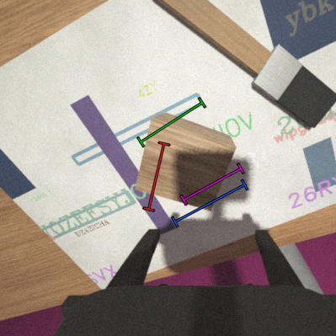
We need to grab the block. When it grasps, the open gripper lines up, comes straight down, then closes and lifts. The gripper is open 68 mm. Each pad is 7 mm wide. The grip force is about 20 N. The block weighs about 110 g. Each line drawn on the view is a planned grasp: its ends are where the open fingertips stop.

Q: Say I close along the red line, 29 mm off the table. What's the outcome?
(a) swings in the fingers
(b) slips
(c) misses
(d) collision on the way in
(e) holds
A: d
